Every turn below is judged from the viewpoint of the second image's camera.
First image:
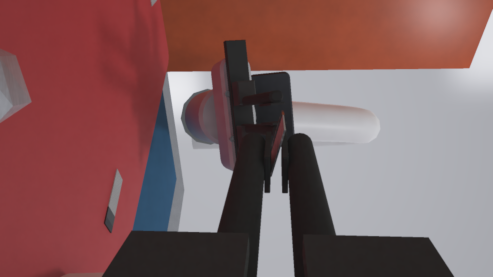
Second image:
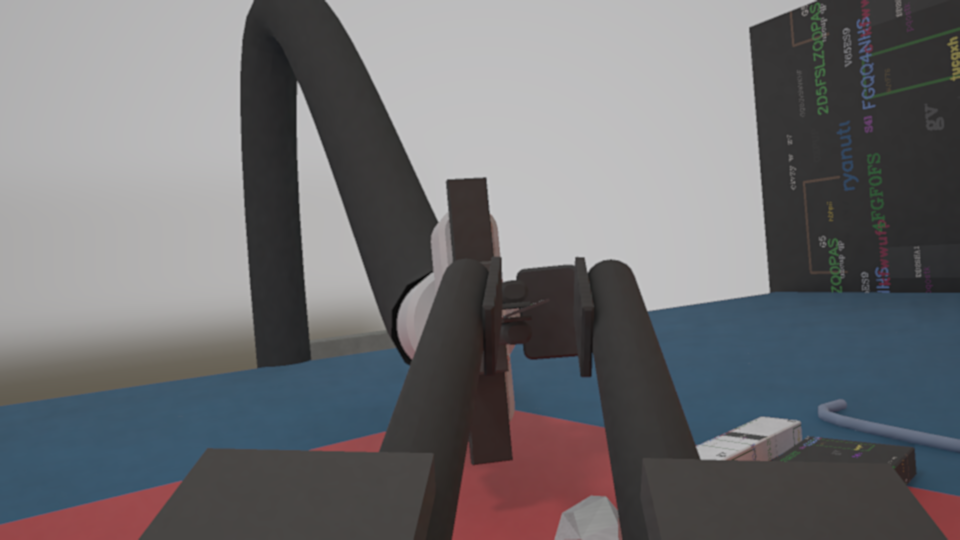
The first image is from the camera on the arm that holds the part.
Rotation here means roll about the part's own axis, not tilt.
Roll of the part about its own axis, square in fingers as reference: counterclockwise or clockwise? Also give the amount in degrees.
counterclockwise, 16°
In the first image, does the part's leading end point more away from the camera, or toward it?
away
